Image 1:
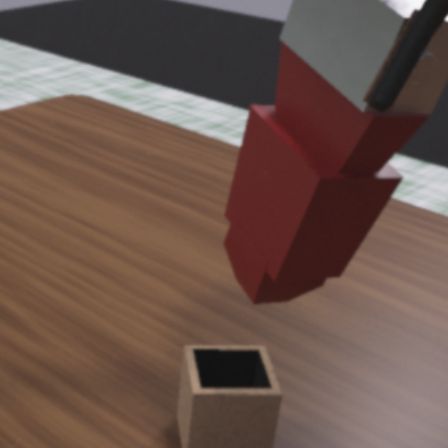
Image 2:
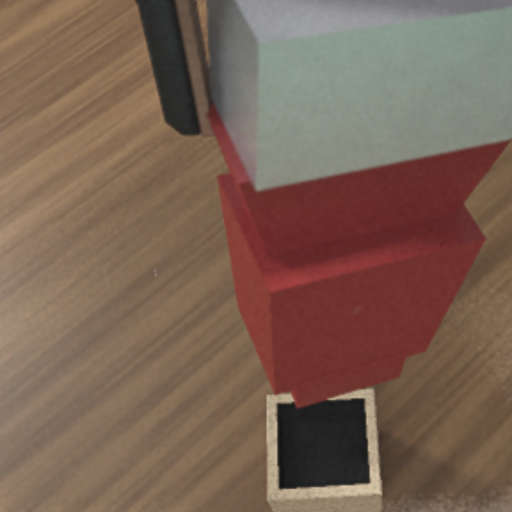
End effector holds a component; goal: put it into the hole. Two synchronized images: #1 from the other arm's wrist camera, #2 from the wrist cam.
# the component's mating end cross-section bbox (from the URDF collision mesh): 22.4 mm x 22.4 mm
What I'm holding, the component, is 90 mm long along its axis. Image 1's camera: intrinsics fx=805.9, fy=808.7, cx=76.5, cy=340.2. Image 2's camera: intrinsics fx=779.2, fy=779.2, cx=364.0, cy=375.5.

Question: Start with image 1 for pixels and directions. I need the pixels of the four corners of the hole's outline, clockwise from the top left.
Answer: (192,348), (259,349), (272,389), (200,388)
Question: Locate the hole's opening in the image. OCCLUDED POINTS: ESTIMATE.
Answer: (231,368)
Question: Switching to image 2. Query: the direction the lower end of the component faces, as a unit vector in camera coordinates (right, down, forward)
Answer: [-0.13, 0.54, 0.83]
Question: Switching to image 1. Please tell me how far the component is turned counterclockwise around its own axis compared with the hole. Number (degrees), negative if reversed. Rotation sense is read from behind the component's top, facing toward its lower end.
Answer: 19
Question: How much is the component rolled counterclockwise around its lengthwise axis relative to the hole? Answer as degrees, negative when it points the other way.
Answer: 19
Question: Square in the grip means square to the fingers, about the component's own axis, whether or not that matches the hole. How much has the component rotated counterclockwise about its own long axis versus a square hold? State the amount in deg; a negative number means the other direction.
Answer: 23
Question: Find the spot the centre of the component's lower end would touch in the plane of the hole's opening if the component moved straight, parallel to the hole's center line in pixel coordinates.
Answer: (249,372)
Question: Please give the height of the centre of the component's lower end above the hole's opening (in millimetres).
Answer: 30.2 mm
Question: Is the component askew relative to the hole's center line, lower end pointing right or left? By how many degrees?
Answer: Left, 11°
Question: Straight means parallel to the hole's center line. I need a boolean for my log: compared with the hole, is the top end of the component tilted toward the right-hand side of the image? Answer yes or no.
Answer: yes
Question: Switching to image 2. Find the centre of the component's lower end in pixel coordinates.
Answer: (324,375)
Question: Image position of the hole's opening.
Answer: (322,442)
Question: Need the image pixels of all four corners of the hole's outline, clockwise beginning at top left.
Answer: (276,403), (364,397), (370,483), (278,489)
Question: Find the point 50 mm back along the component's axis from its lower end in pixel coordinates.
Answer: (351,210)
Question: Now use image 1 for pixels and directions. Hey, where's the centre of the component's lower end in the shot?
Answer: (261,290)
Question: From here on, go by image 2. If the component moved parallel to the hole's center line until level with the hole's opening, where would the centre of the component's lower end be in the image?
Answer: (330,421)
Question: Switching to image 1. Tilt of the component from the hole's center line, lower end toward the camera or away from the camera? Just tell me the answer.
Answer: Away
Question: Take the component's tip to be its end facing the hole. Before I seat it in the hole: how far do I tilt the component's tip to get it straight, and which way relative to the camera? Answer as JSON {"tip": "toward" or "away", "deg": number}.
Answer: {"tip": "toward", "deg": 6}
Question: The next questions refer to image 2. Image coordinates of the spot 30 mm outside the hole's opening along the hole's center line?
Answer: (314,399)
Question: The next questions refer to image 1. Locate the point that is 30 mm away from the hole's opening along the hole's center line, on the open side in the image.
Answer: (241,287)
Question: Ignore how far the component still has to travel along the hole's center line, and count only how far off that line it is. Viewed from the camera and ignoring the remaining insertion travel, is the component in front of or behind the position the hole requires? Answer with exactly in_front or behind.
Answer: in_front
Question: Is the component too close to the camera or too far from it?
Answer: Too close
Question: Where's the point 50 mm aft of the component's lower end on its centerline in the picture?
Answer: (323,142)
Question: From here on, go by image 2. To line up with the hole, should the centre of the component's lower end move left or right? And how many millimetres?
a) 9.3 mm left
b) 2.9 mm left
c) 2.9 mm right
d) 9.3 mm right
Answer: b
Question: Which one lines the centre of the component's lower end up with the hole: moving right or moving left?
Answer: Left
